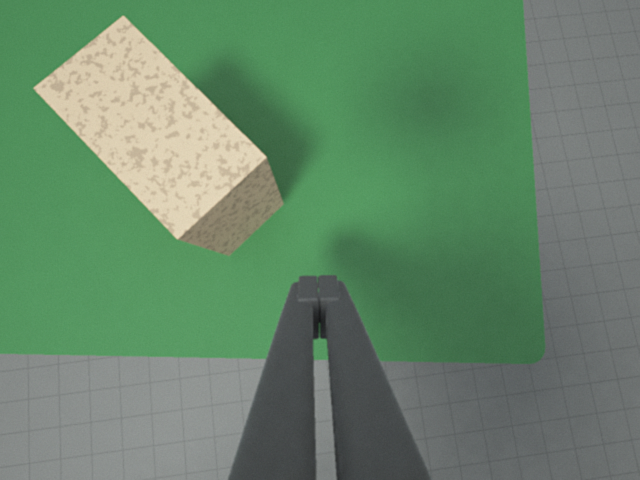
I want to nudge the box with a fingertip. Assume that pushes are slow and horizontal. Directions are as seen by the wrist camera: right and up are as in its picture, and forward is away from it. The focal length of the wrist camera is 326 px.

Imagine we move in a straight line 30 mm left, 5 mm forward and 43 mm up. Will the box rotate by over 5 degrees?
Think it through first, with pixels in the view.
The push goes from (318, 294) to (238, 176).
In the view, it goes mostly up.
The center of mass is at (186, 159). Projected to the push's height, it's at (173, 146).
The push's line passes right of the center of mass.
Pushing up, right of the center of mass, turns it counterclockwise.
Answer: Yes

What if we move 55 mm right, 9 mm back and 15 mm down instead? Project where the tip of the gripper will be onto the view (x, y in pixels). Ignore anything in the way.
(485, 345)

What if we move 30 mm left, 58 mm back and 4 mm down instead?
(150, 369)

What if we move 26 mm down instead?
(318, 366)

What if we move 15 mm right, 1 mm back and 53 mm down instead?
(361, 444)
